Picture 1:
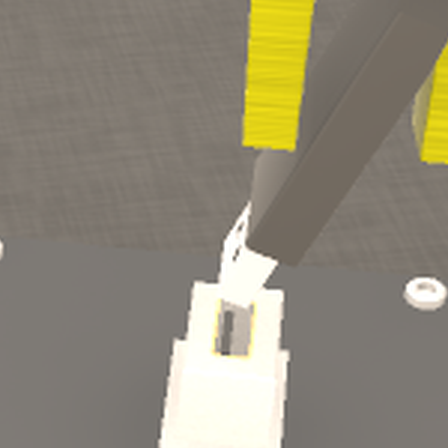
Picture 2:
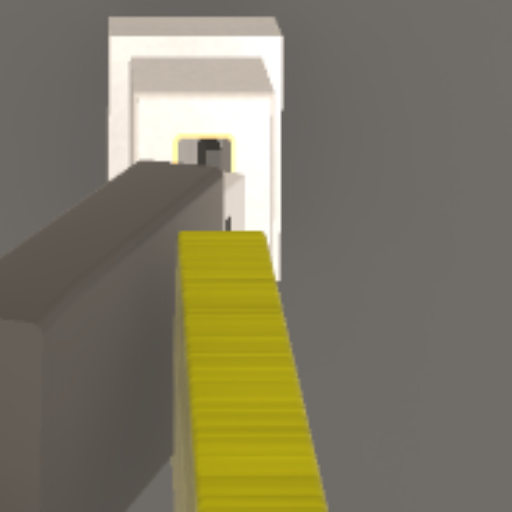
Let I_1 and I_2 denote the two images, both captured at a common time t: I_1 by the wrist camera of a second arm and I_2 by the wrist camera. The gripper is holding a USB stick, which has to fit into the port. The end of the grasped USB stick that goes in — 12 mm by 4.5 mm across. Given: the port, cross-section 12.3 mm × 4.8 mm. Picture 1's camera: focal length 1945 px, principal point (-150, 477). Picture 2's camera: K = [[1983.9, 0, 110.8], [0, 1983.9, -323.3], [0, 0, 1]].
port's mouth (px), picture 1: (234, 328)
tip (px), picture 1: (235, 275)
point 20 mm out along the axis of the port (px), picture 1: (249, 212)
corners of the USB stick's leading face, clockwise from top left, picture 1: (224, 240), (253, 252), (246, 310), (216, 298)
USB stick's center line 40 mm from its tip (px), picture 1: (378, 57)
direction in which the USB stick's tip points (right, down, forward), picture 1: [-0.29, 0.59, 0.76]
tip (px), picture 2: (219, 240)
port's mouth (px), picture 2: (203, 204)
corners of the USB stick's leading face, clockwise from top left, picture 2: (196, 168), (246, 173), (243, 313), (193, 306)
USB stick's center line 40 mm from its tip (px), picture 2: (56, 393)
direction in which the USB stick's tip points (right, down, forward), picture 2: [0.33, 0.01, 0.95]
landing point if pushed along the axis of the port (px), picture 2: (212, 204)
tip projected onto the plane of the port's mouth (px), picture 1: (228, 327)
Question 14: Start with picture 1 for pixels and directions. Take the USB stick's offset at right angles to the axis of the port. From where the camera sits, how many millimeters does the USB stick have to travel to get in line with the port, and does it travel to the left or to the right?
1 mm, to the right
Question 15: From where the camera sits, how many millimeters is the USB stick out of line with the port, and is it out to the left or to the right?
1 mm, to the left
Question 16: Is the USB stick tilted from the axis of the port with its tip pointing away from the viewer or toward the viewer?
away
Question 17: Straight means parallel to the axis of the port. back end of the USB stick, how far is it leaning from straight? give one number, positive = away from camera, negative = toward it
-4°
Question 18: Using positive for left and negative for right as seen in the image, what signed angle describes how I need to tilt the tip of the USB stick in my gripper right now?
-20°
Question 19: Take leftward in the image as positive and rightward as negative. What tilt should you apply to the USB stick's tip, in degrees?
-20°
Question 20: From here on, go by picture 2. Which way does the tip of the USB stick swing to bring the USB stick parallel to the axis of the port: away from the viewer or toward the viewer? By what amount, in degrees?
toward, 9°
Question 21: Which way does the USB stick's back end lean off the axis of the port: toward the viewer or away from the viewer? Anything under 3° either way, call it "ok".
toward
